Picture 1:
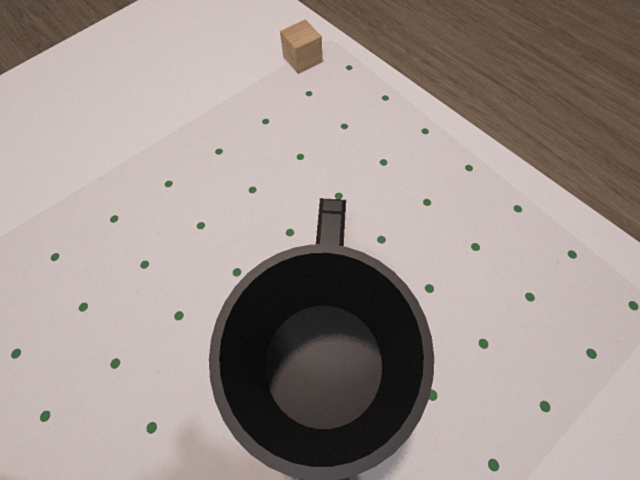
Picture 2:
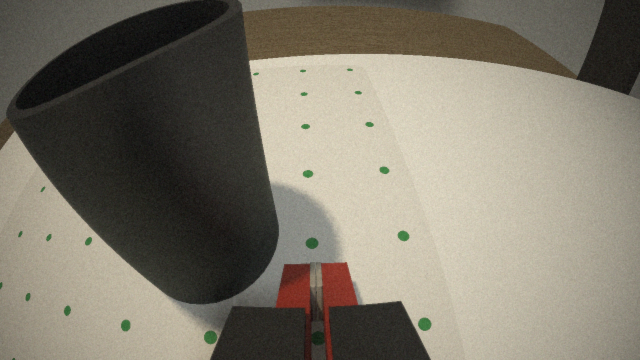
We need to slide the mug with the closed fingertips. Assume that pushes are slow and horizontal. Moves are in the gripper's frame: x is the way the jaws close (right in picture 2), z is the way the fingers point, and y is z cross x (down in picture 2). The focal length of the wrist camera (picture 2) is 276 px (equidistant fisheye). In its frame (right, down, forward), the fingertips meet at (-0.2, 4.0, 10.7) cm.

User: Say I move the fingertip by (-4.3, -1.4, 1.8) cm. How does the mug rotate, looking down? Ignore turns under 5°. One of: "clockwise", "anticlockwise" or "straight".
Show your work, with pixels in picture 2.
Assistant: The push goes from (316, 278) to (221, 231).
In picture 2, it goes mostly left.
The center of mass is at (166, 166). Projected to the push's height, it's at (193, 215).
The push's line passes through the center of mass.
Pushing left, through the center of mass, slides it with almost no turn.
Answer: straight
